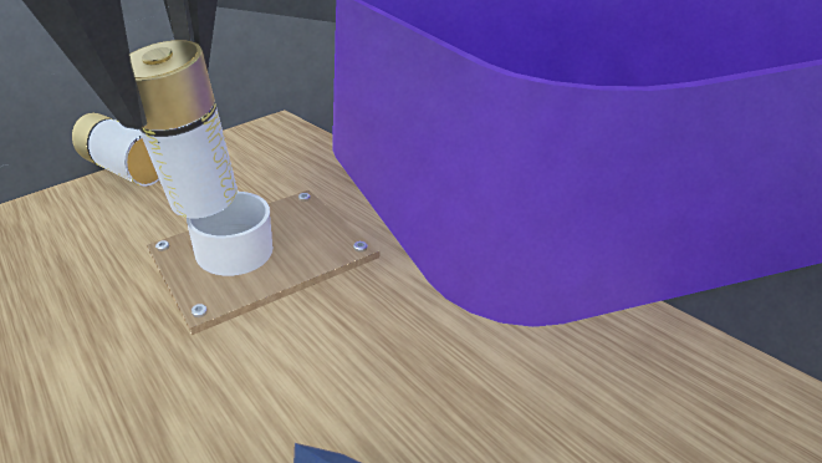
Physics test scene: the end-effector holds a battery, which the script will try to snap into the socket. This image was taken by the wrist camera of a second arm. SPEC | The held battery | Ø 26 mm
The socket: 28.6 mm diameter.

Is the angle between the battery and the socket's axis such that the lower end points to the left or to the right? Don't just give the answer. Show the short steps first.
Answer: Lower end at [203, 196]
50 mm back along its center line: [158, 58]
If it were straight, that would be at [174, 49]
The difference has a component of 17.2 px to the left
At about 3.42 px/mm, that's 17.2 / 3.42 = 5.0 mm
Its tail end leans asin(5.0 / 50) = 6° that way, so its lower end points to the right
Final answer: Right

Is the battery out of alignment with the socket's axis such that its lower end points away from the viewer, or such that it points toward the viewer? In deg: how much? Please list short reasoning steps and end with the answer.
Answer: If it were straight, the battery would be seen about 60° from end-on
It's seen about 55° from end-on
Its tail end leans 60 - 55 = 5° toward the viewer, so its lower end points away from the viewer
Final answer: 5° away

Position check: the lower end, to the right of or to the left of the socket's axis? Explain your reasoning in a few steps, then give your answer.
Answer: Lower end at [203, 196], socket at [228, 213]
Gap along the axis ≈ 5.3 mm
Pushed straight in, it lands at [206, 208]
Its miss has a component of 20.4 px to the left
Scale that way ≈ 2.63 px/mm
Offset = 20.4 / 2.63 = 7.8 mm
Final answer: Left

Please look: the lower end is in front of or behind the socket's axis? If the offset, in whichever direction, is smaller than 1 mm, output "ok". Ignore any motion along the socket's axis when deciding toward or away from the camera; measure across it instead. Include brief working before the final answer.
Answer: Lower end at [203, 196], socket at [228, 213]
Gap along the axis ≈ 5.3 mm
Pushed straight in, it lands at [206, 208]
Its miss has a component of 8.5 px away from the viewer
Scale that way ≈ 1.42 px/mm
Offset = 8.5 / 1.42 = 6.0 mm
Final answer: Behind

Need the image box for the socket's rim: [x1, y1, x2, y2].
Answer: [190, 193, 265, 235]

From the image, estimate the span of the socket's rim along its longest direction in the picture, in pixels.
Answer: 76

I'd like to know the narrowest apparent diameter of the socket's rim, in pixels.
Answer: 41

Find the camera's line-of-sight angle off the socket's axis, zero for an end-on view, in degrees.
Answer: 57
